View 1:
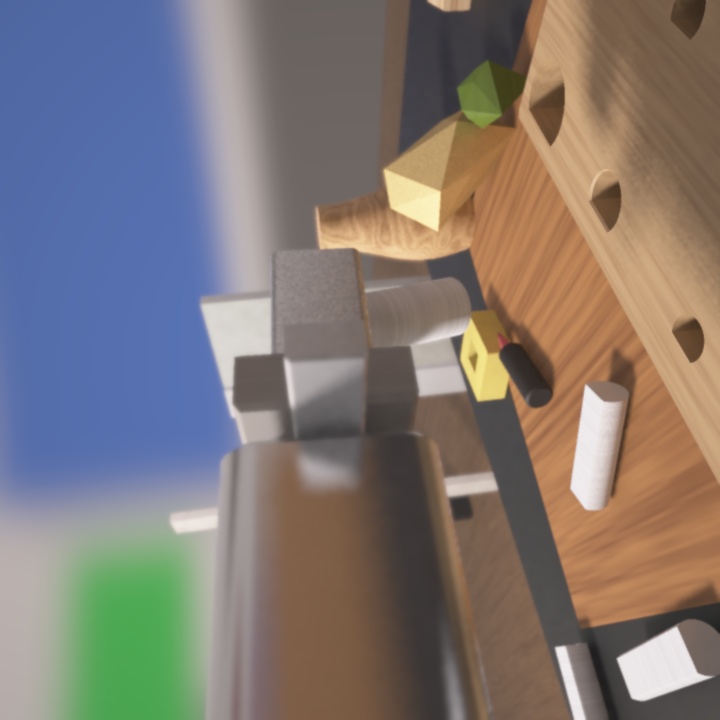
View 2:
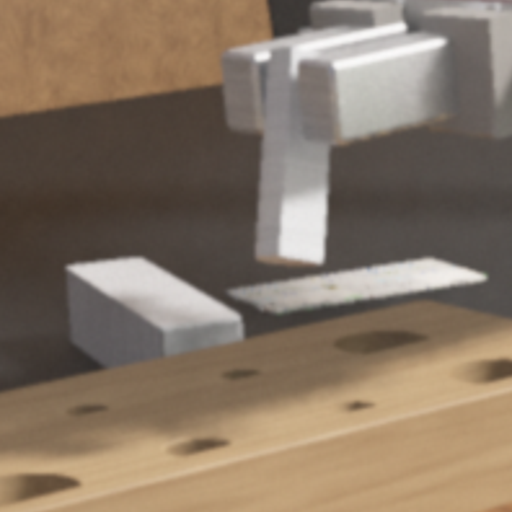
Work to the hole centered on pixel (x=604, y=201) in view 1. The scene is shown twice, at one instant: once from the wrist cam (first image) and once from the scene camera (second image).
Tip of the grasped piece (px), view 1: [452, 306]
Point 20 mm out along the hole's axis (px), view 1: [531, 207]
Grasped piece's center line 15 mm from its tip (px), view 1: [403, 316]
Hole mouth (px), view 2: [196, 446]
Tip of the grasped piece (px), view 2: [289, 260]
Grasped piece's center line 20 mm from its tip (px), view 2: [294, 172]
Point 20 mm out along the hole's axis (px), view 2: [191, 362]
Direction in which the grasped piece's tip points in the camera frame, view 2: [-0.06, 0.99, -0.09]
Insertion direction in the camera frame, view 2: [0.04, 0.97, 0.25]
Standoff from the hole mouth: 43.1 mm
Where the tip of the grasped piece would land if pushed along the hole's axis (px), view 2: [298, 443]
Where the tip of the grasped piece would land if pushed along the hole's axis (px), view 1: [609, 291]
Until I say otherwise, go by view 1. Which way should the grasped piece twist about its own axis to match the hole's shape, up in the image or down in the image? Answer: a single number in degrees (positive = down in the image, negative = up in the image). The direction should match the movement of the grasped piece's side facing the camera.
+2
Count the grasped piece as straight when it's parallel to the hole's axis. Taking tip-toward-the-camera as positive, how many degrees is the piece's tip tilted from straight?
-20 degrees
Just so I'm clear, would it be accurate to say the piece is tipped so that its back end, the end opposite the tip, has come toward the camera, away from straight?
Yes
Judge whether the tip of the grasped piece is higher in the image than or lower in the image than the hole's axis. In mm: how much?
Lower, 23.6 mm
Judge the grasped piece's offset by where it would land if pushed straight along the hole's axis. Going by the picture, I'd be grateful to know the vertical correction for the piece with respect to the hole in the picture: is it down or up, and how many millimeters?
Up, 23.6 mm
